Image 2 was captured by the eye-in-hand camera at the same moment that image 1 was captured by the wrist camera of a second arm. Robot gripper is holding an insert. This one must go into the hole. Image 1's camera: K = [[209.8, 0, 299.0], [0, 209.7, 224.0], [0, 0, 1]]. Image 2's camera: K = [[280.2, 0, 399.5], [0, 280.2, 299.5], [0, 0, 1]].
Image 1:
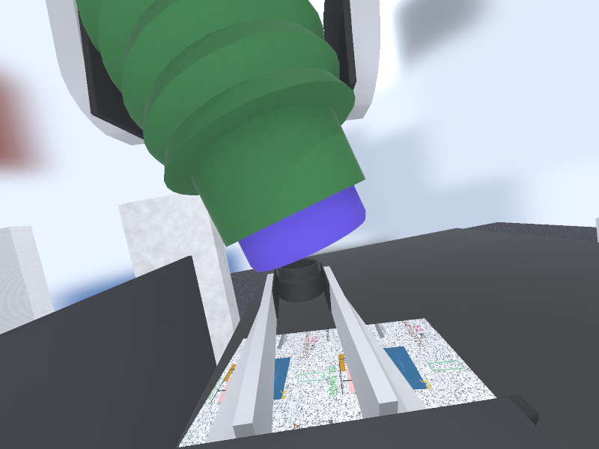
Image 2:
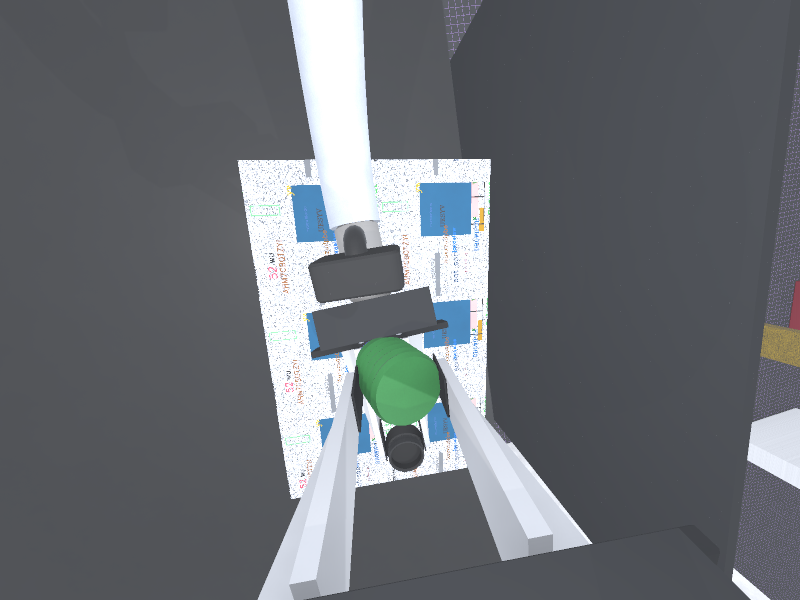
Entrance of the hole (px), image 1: (297, 263)
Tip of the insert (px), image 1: (309, 242)
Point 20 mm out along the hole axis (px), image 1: (294, 238)
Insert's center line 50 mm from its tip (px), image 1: (207, 32)
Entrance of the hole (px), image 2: (406, 456)
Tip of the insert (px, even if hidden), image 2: (375, 357)
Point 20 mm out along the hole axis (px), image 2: (409, 475)
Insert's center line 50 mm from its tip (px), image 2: (407, 388)
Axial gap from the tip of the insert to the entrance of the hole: 32.3 mm
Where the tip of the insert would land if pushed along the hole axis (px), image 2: (375, 340)
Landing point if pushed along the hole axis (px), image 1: (326, 378)
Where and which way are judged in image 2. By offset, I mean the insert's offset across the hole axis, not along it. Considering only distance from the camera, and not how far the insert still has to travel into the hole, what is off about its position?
It is too close to the camera
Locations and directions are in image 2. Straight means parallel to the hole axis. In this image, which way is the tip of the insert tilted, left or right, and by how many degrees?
Left, 18.9 degrees
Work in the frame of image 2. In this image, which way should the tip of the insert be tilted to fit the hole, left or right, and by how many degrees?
Right, 18.9 degrees
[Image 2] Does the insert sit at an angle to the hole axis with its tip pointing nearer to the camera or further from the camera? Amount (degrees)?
Further, 1.4°
